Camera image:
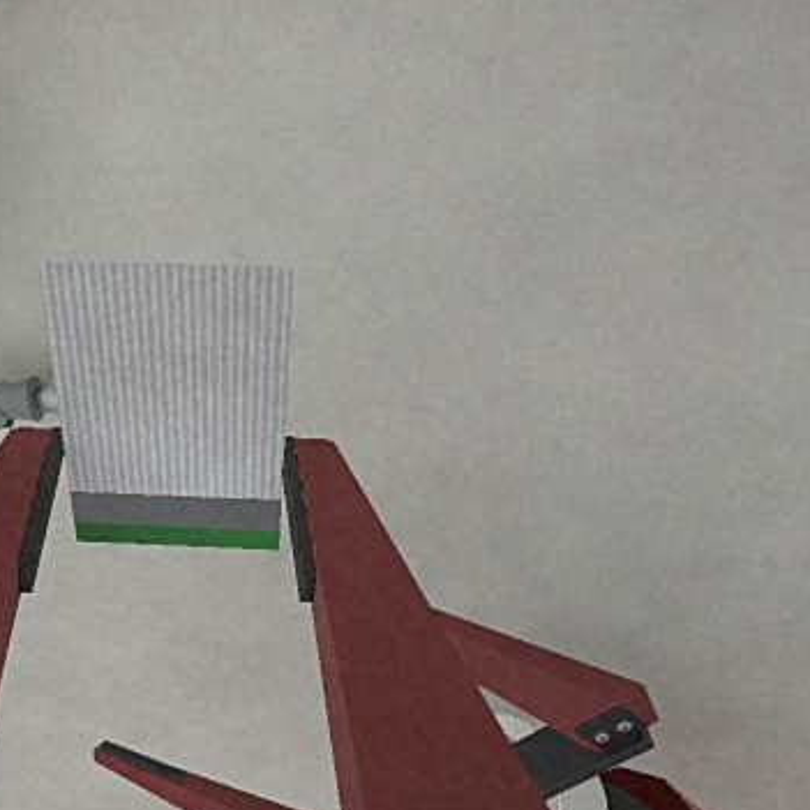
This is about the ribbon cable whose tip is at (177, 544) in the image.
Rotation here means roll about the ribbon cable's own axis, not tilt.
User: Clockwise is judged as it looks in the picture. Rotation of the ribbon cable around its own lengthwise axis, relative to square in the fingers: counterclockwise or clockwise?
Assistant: clockwise
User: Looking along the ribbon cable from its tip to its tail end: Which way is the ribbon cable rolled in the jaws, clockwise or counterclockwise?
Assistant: counterclockwise
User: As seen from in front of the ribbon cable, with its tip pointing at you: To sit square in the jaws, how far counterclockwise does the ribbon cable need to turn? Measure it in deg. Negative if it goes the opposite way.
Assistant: -4
